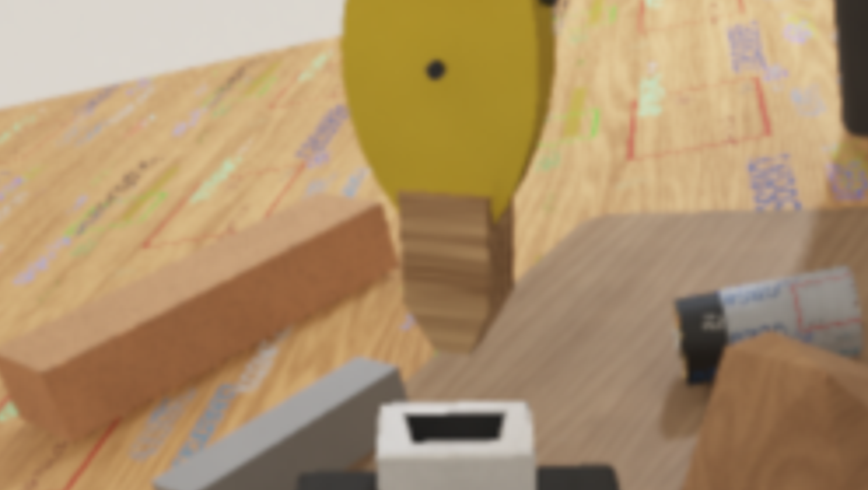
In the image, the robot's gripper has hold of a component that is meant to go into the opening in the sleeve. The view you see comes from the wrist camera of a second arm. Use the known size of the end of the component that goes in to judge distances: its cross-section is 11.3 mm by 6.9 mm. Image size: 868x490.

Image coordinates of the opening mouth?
[455, 427]

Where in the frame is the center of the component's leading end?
[456, 347]

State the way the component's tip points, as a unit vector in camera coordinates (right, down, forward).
[0.02, 0.85, 0.52]

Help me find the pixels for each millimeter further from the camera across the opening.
4.2

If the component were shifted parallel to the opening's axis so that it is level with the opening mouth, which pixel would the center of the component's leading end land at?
[457, 416]

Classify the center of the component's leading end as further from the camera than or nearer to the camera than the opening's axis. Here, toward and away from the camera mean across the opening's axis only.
further

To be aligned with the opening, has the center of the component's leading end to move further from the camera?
no

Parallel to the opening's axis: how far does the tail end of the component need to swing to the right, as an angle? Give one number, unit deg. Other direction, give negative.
0

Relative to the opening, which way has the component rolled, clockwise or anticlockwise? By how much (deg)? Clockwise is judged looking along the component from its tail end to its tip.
18 degrees clockwise

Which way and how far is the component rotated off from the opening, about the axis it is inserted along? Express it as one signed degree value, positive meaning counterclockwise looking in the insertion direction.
-18°

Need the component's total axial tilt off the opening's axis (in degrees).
0
